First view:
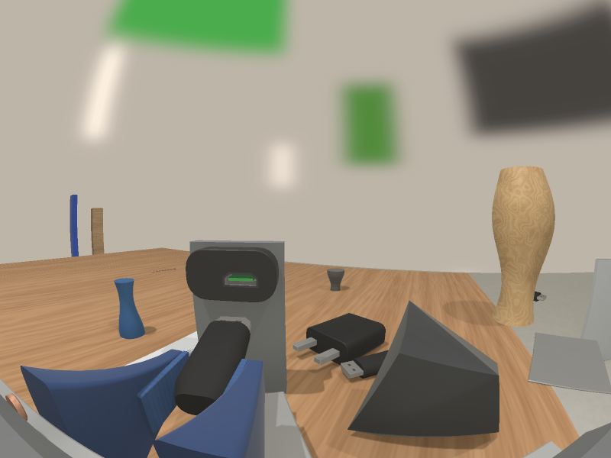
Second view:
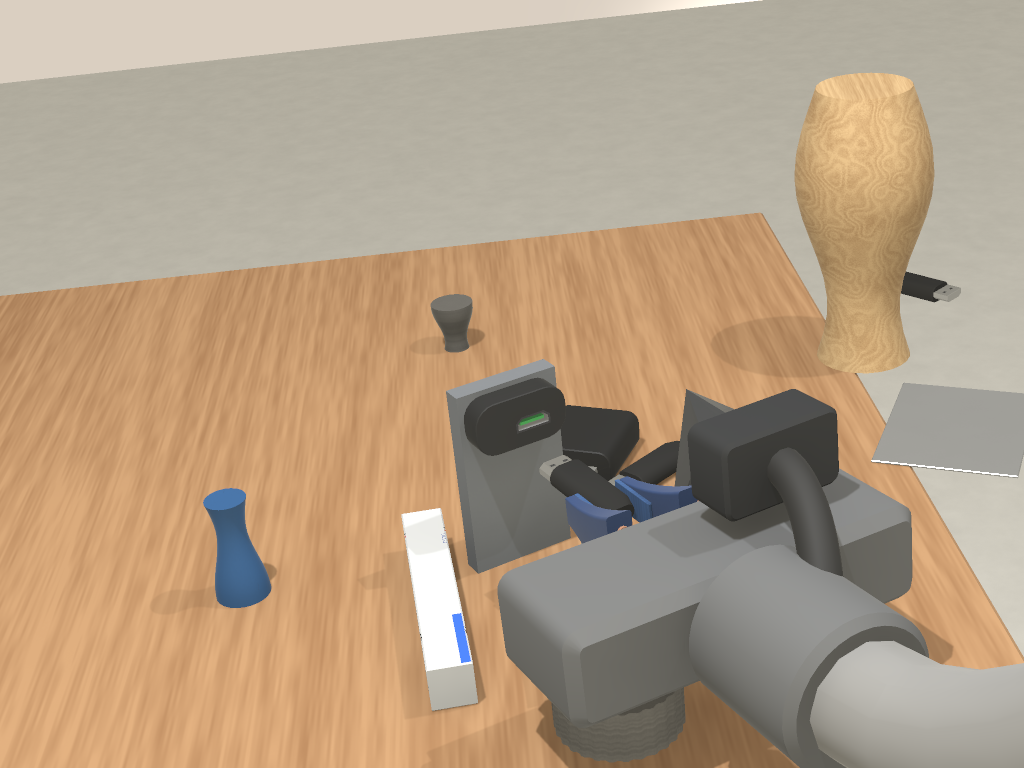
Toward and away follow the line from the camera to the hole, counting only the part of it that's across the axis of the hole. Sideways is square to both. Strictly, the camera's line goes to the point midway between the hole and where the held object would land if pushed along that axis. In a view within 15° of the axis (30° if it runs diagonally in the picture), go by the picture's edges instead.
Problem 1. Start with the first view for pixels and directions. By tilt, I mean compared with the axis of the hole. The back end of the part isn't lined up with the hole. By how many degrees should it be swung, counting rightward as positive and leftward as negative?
-3°
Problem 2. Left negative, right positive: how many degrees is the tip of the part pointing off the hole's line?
-3°
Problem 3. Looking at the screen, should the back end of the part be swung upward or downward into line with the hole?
upward
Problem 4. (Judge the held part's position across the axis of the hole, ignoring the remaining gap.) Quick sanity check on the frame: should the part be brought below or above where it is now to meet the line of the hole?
Above
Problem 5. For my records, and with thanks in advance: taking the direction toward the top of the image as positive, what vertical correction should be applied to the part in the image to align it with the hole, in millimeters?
+14 mm
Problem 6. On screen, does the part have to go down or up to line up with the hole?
Up
